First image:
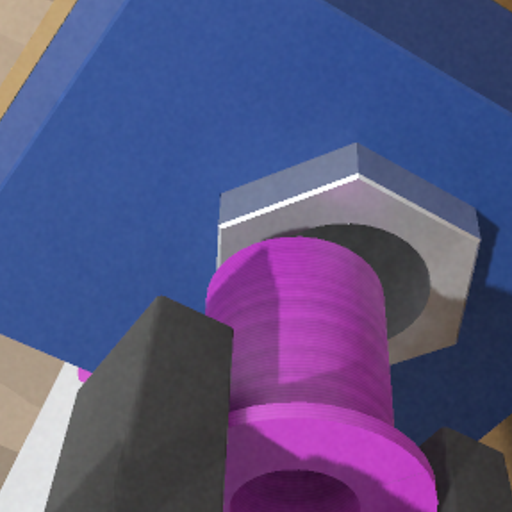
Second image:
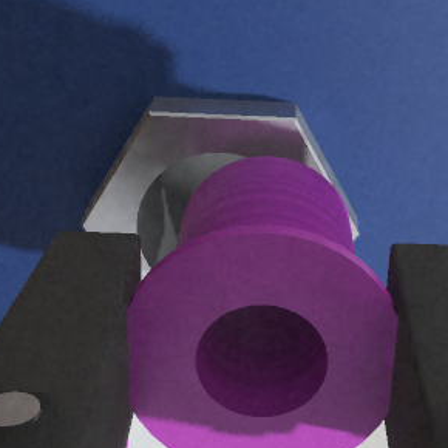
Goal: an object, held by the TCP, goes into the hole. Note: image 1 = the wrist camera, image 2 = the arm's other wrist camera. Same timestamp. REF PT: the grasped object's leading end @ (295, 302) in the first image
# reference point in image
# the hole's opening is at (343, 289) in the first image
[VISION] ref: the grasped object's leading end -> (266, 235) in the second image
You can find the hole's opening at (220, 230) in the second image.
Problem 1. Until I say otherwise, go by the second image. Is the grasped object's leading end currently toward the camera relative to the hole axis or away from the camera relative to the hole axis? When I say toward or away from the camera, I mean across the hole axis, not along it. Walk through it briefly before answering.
The second image: leading end at (266, 235), hole at (220, 230)
The first image: leading end at (295, 302), hole at (343, 289)
Let g be the gap along the axis, d the offset away from the second image's camera, and s the offset to the right in the second image
s ≈ 6.3 mm
In the second image it looks -0.2 mm out along the axis: 0.43 g + 0.9 d - 0.05 s = -0.2
In the first image it looks 1.5 mm out along the axis: 0.7 g - 0.54 d - 0.46 s = 1.5
Solving: g = 4.7 mm, d = -2.1 mm
Final answer: Toward

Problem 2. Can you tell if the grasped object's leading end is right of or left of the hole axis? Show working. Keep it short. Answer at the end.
Leading end at (266, 235), hole at (220, 230)
Gap along the axis ≈ 4.7 mm
Pushed straight in, it lands at (267, 220)
Its miss has a component of 45.5 px right
Scale that way ≈ 7.2 px/mm
Offset = 45.5 / 7.2 = 6.3 mm
Final answer: Right
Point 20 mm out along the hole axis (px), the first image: (347, 406)
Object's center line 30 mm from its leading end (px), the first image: (294, 498)
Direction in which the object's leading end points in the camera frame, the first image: [0.00, -0.64, 0.77]
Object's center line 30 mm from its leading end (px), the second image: (262, 354)
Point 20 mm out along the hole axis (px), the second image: (211, 300)
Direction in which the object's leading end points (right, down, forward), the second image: [-0.03, -0.43, 0.90]
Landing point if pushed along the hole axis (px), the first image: (295, 277)

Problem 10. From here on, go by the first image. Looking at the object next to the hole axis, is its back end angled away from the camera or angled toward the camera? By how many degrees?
0 degrees
